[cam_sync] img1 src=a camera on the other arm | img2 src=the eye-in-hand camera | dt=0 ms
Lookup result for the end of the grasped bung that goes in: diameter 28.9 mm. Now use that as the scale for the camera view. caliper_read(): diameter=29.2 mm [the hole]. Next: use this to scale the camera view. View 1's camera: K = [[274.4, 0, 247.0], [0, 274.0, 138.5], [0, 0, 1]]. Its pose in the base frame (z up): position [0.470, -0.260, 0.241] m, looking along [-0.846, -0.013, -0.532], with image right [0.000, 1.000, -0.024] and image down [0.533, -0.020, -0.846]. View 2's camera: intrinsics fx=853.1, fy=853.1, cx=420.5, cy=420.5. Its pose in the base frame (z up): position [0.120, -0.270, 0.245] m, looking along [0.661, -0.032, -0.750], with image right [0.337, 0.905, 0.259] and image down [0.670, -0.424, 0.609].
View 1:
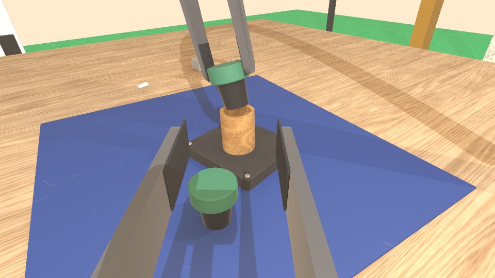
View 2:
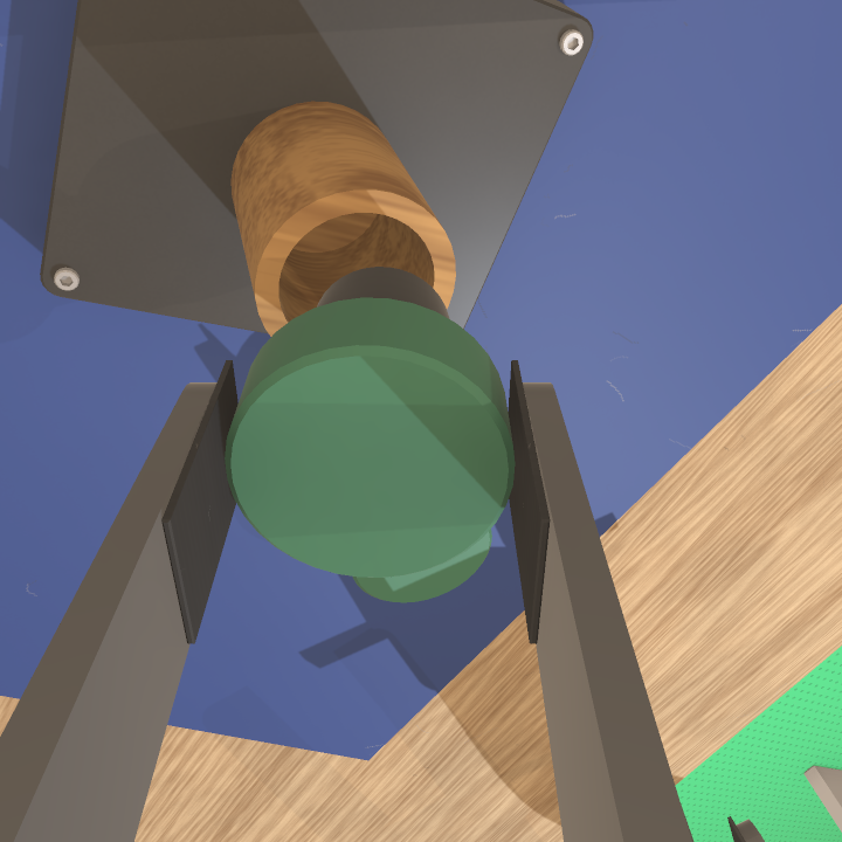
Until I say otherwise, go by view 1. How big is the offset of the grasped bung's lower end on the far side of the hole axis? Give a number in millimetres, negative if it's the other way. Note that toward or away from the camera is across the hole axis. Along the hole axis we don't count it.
-5.5
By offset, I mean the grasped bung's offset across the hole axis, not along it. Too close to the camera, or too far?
Too close.
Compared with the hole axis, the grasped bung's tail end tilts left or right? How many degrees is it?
left, 11°
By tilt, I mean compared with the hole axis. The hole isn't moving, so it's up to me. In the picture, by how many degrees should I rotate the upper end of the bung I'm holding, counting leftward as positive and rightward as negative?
-11°
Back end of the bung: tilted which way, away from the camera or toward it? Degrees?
Away from the camera, 11°
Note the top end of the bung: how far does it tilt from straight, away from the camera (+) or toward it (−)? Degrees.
11°
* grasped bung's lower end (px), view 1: (237, 105)
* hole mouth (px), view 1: (237, 110)
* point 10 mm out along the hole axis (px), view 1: (236, 101)
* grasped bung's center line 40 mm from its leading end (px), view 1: (227, 67)
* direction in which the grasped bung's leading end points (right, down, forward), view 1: [0.23, 0.90, 0.36]
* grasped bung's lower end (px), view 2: (382, 330)
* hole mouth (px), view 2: (358, 286)
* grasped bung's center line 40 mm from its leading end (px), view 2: (371, 461)
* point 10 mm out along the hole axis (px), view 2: (369, 314)
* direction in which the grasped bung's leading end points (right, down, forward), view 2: [0.00, -0.56, 0.83]
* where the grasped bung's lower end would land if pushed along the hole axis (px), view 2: (372, 308)
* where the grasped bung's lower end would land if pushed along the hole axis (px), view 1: (237, 112)
